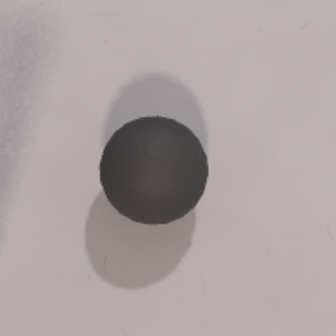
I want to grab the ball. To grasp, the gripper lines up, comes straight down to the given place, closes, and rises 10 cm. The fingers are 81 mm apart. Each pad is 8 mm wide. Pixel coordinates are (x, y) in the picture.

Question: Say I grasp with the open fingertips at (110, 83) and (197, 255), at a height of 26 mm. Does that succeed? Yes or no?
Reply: Yes
